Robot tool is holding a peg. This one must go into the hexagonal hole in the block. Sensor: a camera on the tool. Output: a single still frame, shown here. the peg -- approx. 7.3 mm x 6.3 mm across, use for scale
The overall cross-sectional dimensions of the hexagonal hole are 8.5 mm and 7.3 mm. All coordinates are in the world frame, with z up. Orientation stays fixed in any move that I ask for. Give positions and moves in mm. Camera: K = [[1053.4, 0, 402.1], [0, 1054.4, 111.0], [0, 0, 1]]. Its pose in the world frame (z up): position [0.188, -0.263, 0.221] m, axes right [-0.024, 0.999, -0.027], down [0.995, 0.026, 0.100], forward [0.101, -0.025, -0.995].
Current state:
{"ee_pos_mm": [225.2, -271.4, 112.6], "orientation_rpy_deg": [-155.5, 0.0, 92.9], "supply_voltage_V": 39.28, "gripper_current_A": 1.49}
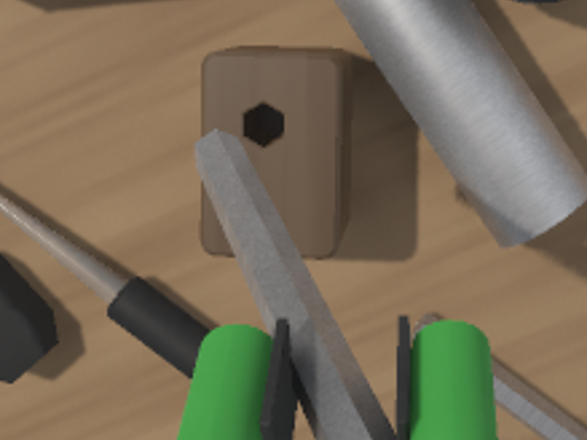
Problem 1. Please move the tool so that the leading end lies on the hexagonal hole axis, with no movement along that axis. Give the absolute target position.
[226.3, -271.4, 112.6]
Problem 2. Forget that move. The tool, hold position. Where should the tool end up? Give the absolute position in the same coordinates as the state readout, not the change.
[225.2, -271.4, 112.6]
